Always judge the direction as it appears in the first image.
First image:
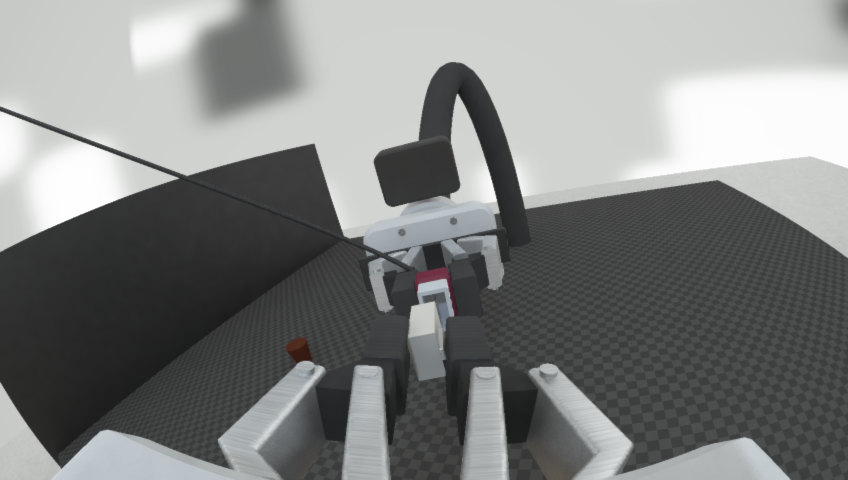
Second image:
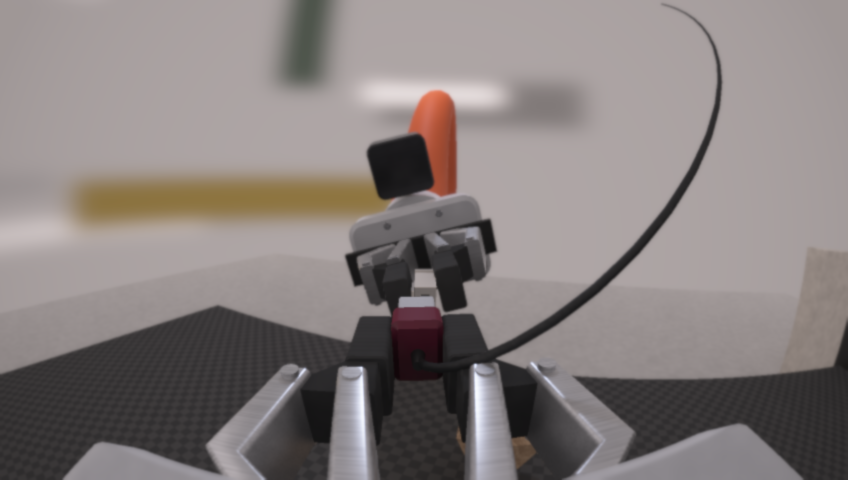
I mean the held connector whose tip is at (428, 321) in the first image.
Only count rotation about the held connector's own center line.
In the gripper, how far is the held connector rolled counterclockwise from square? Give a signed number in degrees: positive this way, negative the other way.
14

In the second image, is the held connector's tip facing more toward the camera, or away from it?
Toward
